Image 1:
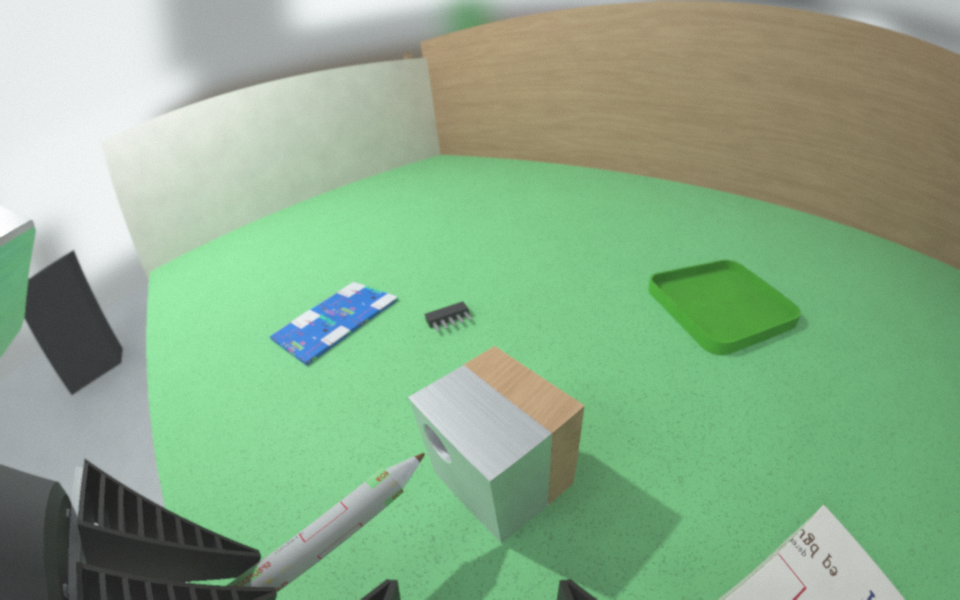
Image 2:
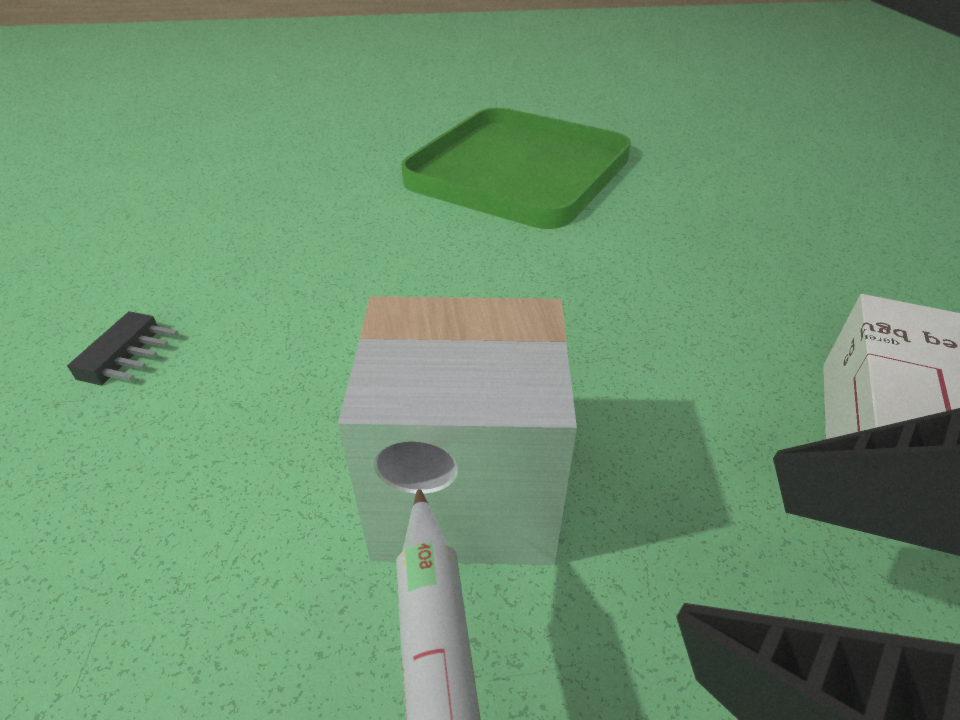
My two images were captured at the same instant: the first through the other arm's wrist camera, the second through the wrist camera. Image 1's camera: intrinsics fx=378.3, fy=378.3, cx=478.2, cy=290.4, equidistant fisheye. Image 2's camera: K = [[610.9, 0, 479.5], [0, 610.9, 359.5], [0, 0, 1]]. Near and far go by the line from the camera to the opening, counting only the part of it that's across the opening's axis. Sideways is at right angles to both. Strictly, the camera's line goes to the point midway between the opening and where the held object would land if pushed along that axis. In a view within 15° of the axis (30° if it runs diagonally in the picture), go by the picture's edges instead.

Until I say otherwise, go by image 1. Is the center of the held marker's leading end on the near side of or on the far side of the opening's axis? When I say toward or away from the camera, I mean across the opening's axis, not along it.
Near side
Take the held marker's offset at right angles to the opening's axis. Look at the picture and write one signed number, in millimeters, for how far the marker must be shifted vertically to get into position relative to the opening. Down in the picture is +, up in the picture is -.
-0.9 mm
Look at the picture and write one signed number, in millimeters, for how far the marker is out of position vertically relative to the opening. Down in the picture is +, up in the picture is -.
+0.9 mm
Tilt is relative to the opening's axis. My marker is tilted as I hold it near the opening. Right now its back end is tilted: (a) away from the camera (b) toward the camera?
b
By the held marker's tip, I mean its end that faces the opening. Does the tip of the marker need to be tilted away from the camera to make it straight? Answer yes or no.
no
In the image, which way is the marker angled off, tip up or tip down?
Tip up
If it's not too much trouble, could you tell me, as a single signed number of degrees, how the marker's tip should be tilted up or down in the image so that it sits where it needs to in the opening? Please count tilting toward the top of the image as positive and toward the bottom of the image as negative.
-8.5°
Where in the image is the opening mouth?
[436, 443]
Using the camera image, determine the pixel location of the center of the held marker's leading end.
[424, 453]
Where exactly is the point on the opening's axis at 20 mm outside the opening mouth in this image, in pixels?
[403, 464]
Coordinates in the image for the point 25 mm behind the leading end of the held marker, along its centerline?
[386, 485]
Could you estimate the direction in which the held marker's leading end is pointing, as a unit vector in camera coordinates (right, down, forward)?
[0.65, -0.45, 0.61]
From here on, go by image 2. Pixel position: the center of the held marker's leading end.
[419, 491]
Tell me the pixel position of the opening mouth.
[415, 468]
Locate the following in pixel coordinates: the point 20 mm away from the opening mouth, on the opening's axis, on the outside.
[408, 529]
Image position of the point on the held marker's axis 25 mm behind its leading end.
[427, 574]
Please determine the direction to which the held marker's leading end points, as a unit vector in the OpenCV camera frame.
[-0.16, -0.67, 0.73]
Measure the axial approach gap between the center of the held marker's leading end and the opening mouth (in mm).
8.4 mm
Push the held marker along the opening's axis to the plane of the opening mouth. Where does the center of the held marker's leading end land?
[422, 466]
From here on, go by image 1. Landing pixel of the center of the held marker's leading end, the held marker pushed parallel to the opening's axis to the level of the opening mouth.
[438, 444]
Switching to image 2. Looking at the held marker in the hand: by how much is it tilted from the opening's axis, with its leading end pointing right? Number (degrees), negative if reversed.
-10.4
